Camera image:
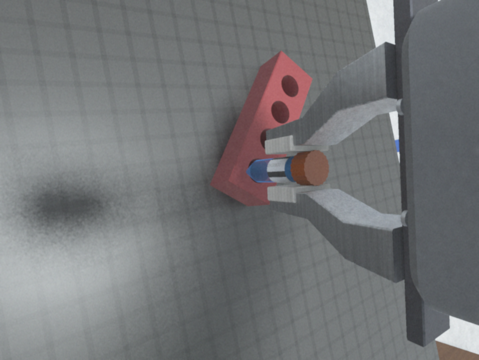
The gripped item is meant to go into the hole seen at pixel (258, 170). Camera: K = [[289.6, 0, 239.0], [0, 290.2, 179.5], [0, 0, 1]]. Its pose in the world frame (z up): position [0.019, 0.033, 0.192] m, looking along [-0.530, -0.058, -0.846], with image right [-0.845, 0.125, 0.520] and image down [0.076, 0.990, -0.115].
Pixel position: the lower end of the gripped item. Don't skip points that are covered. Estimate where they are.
(248, 171)

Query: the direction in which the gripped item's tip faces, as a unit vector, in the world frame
[0.00, -0.11, -0.99]

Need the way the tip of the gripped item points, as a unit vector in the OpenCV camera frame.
[-0.53, 0.01, 0.85]

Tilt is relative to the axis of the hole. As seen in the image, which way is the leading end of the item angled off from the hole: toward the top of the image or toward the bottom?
top

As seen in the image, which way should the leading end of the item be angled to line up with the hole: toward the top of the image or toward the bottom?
bottom

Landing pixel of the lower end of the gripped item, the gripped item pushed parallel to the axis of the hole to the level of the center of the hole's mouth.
(245, 172)

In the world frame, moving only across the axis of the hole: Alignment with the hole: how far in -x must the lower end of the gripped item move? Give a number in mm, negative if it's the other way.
11.2

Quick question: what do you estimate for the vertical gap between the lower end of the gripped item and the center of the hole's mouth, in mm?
3.3 mm

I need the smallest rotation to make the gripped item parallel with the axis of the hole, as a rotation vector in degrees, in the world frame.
[6, 0, 0]

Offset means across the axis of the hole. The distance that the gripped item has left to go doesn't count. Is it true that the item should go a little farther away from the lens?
Yes

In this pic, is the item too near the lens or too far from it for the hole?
Too near

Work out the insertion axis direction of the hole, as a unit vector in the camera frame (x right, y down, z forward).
[-0.52, 0.12, 0.85]

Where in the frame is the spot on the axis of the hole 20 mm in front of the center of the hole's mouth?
(276, 166)
